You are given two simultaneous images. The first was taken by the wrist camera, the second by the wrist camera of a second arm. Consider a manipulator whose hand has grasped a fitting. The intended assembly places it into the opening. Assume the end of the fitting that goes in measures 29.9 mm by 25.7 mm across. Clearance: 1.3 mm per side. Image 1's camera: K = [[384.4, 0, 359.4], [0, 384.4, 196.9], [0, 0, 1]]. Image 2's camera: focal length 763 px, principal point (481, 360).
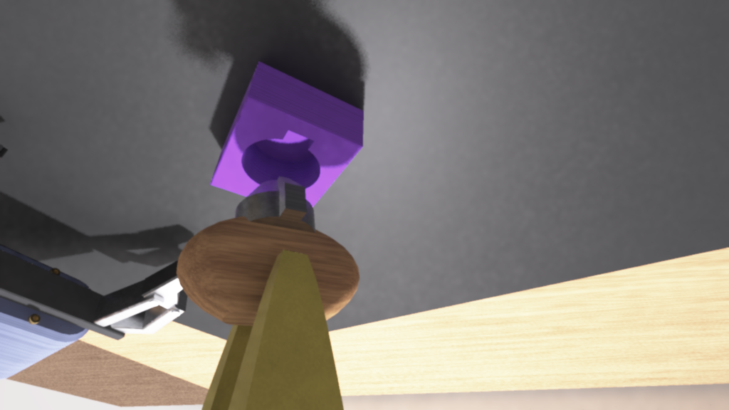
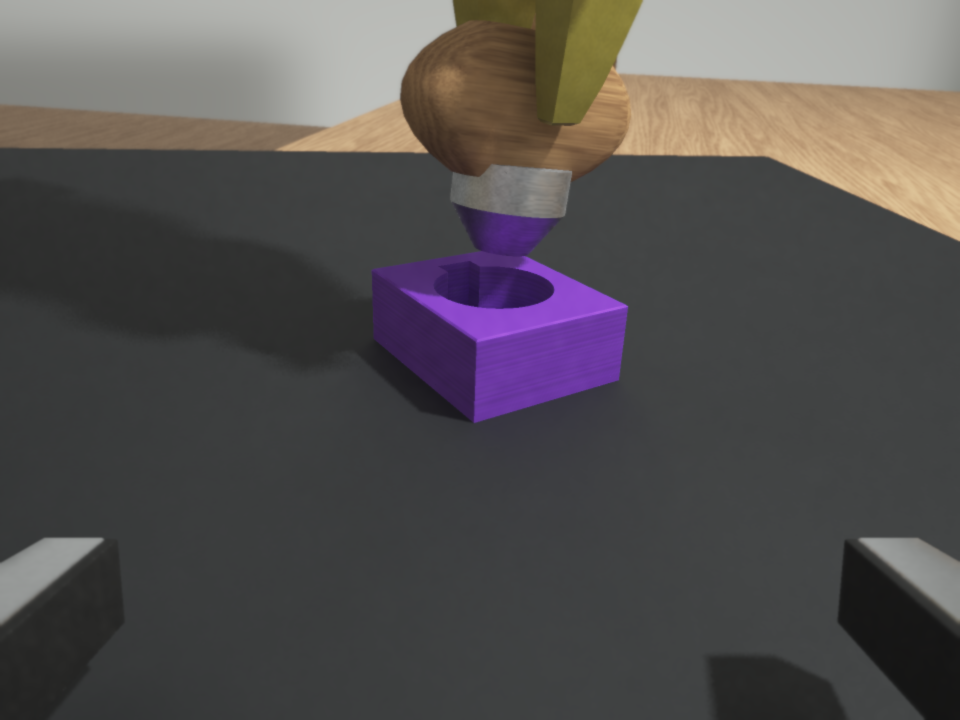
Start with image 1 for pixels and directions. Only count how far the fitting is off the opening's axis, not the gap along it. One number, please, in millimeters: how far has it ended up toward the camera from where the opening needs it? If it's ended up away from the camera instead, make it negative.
-2.2 mm
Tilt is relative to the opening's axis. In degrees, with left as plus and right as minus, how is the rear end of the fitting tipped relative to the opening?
-9°
